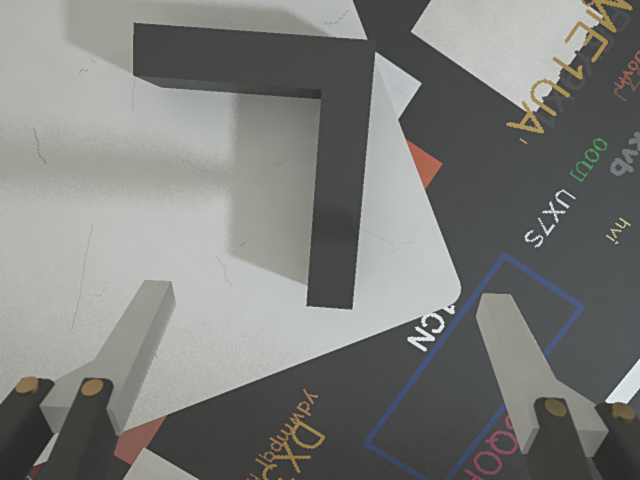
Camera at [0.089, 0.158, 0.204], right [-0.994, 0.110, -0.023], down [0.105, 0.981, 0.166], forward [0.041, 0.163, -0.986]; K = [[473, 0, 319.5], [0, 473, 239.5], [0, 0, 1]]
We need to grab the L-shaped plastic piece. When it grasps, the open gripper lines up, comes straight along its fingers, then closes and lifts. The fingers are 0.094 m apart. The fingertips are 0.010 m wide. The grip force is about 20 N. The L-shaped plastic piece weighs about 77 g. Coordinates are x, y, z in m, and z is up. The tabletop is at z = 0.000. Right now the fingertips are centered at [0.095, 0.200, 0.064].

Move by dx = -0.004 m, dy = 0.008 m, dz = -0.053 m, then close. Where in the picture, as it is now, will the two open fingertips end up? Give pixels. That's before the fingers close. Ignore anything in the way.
[228, 276] and [451, 285]

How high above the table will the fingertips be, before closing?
0.010 m

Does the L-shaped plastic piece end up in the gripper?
Yes.
